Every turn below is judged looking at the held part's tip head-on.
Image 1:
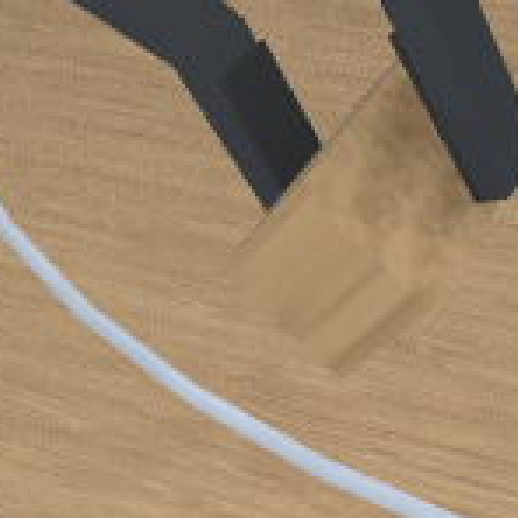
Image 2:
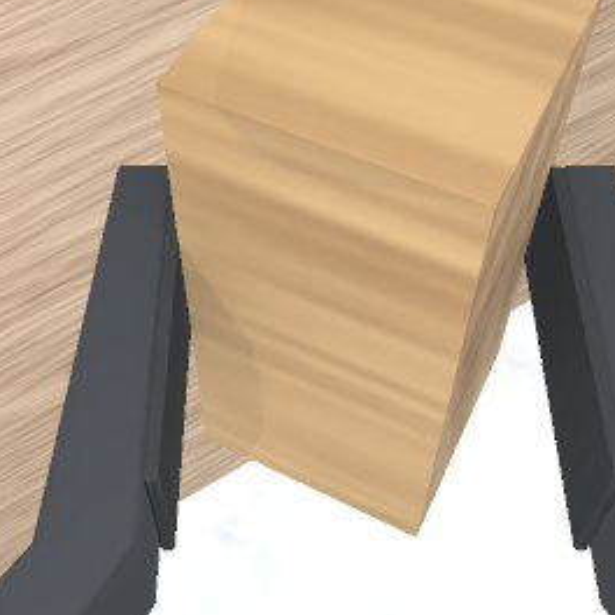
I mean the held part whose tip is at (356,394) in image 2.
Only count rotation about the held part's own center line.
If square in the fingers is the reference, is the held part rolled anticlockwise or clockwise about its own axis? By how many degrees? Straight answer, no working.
anticlockwise, 27 degrees
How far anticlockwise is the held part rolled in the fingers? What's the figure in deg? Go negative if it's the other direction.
+27
